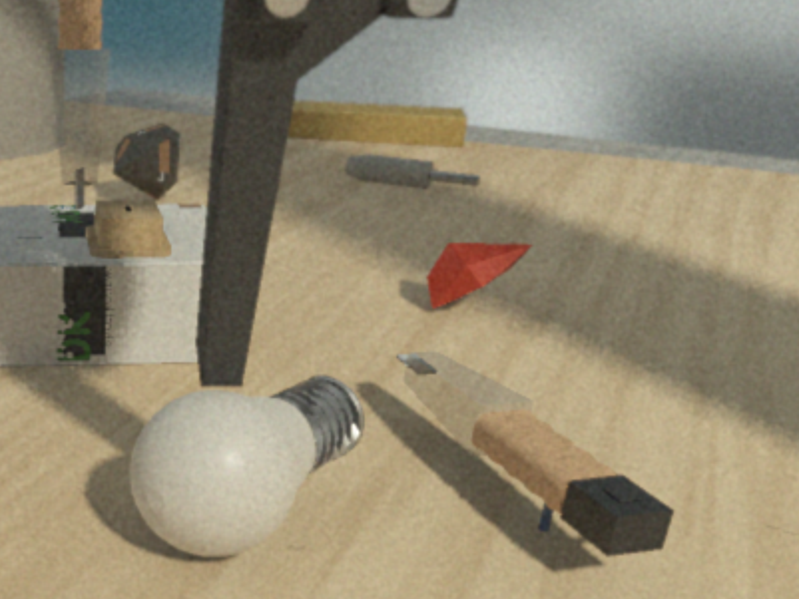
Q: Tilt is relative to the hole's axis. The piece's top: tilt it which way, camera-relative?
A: Toward the camera.
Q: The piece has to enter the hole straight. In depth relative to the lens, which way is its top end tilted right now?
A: Away from the lens
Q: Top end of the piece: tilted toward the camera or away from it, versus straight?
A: Away
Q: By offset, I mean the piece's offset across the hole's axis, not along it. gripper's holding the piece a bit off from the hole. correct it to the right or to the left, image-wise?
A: to the right
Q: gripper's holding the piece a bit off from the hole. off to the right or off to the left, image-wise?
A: to the left
